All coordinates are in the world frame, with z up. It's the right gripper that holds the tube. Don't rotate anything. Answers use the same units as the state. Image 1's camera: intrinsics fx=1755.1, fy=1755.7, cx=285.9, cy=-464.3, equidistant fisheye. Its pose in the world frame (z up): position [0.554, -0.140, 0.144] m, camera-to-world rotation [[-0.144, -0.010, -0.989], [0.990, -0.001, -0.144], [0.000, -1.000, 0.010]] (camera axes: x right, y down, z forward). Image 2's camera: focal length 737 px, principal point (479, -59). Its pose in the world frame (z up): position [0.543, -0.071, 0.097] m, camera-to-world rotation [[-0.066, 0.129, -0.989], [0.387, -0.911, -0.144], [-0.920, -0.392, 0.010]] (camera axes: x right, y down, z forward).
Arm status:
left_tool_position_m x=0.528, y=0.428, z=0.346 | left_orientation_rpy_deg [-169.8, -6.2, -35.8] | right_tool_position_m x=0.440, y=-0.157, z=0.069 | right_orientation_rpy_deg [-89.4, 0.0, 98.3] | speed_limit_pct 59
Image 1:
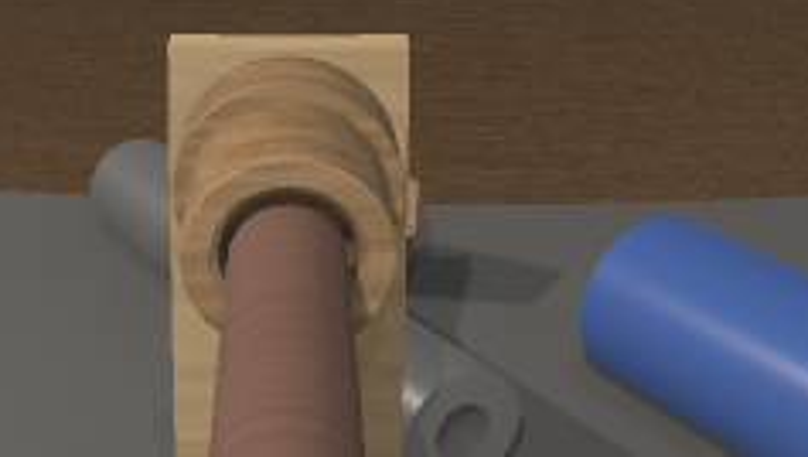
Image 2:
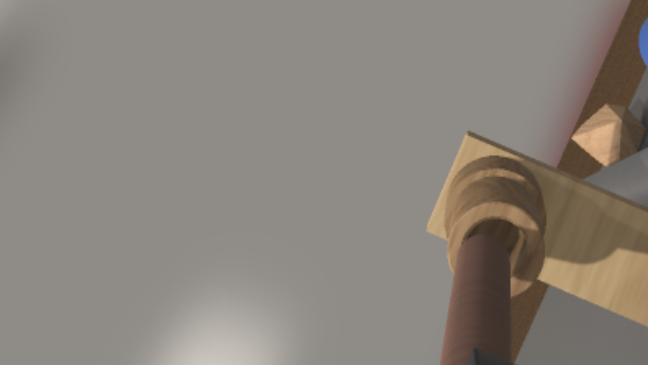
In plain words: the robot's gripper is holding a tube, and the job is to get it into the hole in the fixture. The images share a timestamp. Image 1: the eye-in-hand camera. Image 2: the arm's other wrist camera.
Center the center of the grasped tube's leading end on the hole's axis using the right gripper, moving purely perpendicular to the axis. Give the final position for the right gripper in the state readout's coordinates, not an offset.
x=0.440, y=-0.157, z=0.066
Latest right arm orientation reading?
[-89.4, 0.0, 98.3]
